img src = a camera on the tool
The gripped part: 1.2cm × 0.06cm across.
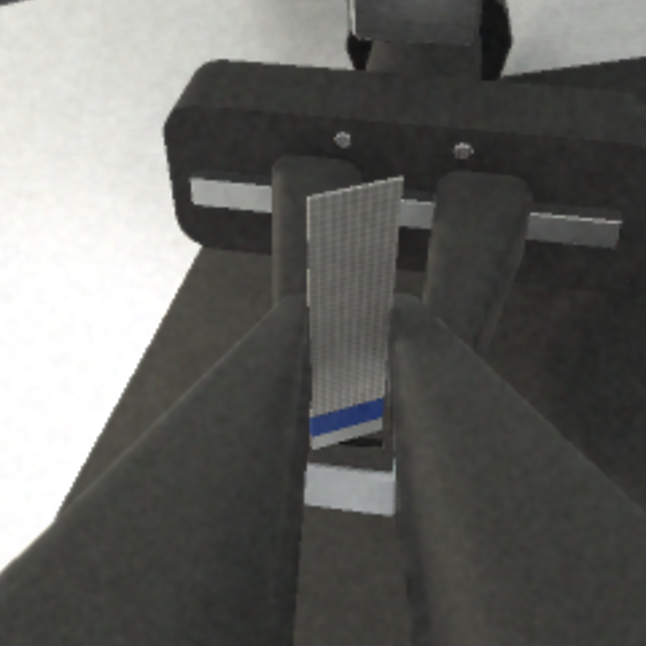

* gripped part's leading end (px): (346, 438)
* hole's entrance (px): (348, 439)
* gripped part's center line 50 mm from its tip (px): (353, 237)
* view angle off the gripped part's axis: 29°
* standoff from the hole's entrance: 22.9 mm
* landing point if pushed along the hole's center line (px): (350, 492)
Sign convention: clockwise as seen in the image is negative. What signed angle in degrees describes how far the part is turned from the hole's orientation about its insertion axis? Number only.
26
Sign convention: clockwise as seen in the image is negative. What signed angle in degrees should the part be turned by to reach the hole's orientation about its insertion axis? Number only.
-26
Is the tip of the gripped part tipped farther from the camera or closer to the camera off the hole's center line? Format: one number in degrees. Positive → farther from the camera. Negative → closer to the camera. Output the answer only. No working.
-4
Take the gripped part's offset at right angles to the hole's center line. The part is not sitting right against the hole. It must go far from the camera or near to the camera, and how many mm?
Far from the camera, by 10.3 mm.
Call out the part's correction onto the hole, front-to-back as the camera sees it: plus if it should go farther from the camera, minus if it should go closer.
+10.3 mm
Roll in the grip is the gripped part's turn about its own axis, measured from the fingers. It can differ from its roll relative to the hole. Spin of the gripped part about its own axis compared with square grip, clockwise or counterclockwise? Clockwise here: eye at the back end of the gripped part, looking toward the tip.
counterclockwise
